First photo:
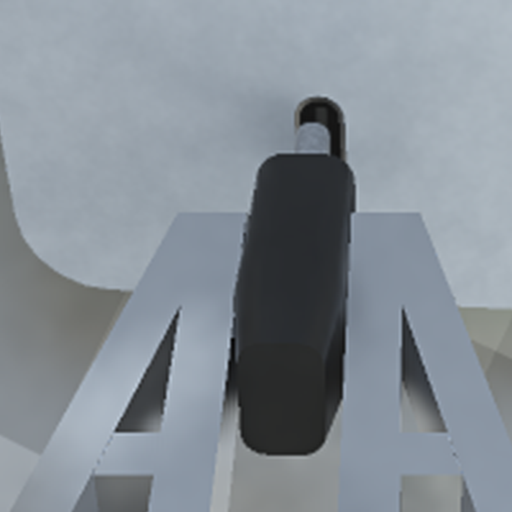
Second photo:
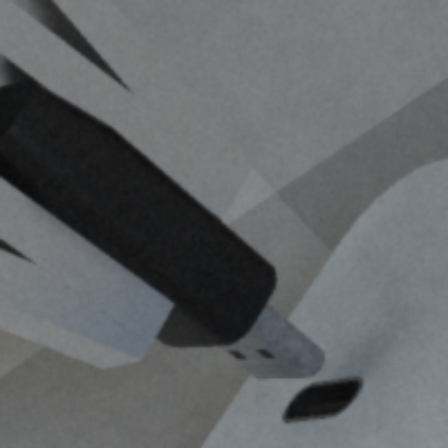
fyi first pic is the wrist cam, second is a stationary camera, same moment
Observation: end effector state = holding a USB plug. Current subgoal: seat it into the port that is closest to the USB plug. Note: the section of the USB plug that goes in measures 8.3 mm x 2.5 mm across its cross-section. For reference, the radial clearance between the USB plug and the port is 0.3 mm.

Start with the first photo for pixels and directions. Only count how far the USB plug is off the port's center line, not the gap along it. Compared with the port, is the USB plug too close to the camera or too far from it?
Too close
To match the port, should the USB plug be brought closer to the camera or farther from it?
Farther
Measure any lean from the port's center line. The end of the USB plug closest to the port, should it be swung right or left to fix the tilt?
It should be swung right.
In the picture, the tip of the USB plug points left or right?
left
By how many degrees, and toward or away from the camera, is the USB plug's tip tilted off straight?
5.6 degrees, away from the camera.
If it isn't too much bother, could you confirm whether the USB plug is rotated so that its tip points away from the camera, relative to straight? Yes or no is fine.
Yes
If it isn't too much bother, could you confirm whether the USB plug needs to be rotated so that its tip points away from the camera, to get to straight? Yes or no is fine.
No
